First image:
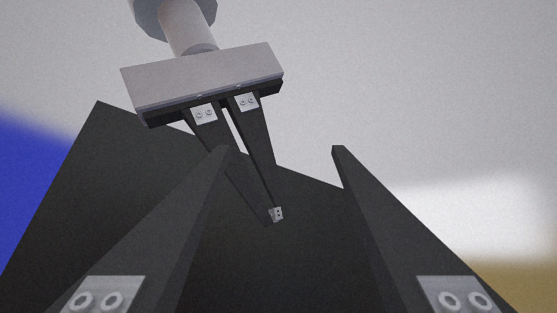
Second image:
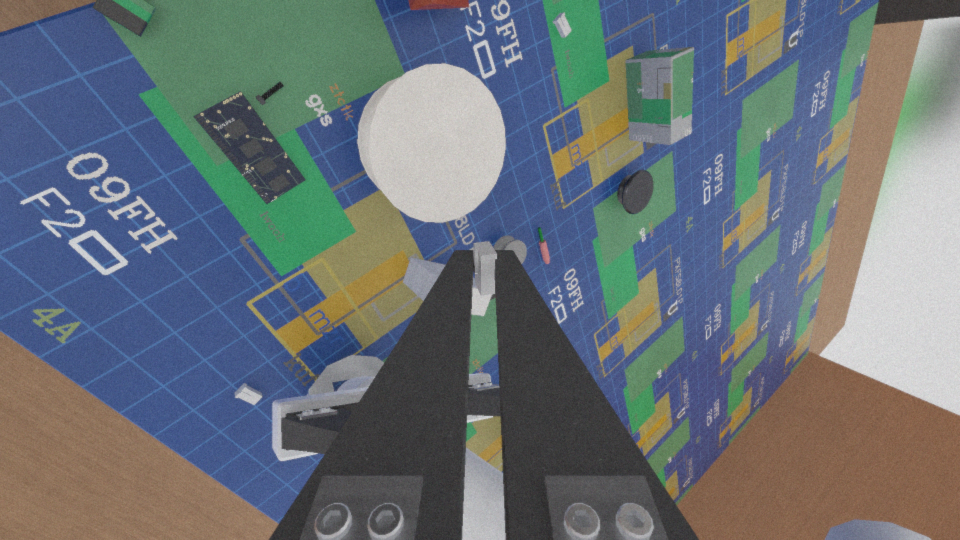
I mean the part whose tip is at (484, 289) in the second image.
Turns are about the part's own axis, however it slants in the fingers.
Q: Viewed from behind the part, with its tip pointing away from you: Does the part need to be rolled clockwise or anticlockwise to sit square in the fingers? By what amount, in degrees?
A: clockwise, 15 degrees

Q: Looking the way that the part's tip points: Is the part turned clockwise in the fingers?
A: no

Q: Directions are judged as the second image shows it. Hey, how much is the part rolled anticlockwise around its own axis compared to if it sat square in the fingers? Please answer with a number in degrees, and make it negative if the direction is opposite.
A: 15
